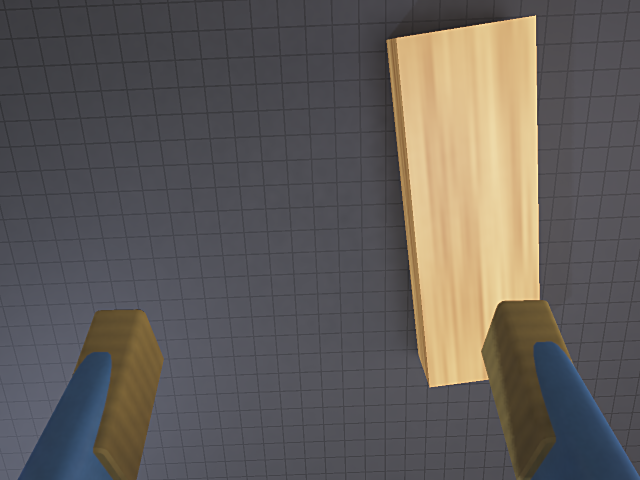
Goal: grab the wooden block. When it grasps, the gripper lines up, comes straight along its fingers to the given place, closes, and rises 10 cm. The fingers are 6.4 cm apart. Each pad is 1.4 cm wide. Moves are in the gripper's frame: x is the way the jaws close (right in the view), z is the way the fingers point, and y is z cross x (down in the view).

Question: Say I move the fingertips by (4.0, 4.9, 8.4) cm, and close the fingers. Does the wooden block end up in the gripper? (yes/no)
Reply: no

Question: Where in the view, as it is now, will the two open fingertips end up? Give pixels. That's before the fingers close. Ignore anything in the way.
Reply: (341, 222) and (513, 218)
